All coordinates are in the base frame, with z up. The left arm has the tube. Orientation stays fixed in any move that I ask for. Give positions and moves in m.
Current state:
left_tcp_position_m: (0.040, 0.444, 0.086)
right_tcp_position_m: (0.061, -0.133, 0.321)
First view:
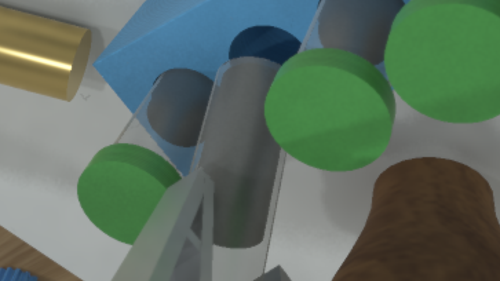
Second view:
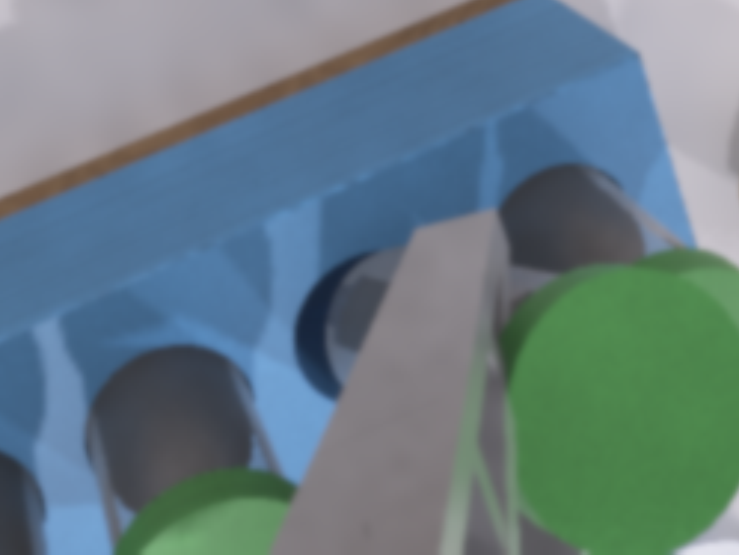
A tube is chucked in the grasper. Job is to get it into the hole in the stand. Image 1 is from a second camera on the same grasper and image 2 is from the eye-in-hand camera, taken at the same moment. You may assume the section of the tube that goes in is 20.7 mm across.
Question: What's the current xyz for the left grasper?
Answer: (0.040, 0.444, 0.086)
